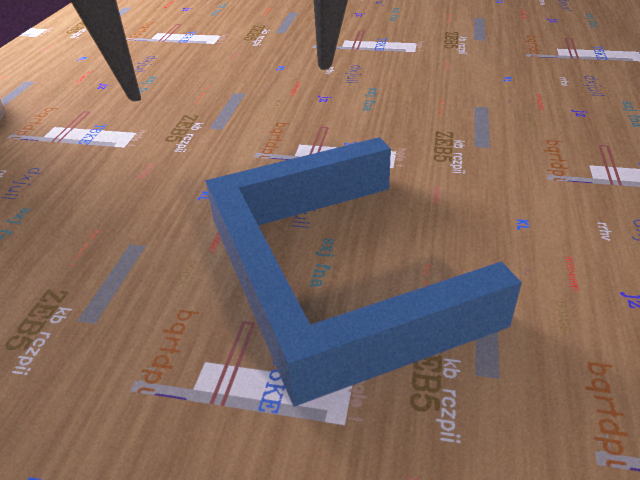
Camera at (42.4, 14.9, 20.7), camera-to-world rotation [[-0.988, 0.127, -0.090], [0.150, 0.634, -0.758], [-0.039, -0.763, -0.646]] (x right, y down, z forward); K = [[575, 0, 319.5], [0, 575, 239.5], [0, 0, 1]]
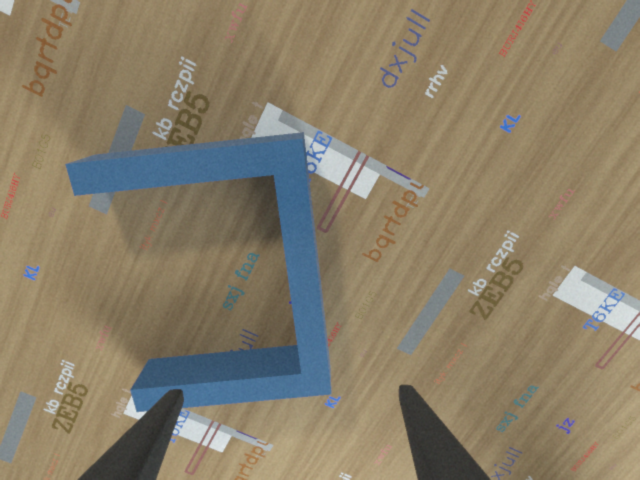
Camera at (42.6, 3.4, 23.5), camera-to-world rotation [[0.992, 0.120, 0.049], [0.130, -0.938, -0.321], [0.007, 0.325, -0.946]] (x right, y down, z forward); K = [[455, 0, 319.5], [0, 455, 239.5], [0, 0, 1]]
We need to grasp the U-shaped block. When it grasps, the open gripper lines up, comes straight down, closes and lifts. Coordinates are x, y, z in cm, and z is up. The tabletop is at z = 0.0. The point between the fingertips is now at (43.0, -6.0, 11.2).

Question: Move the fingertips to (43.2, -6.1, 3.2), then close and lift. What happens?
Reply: The fingers miss it, and close on air.
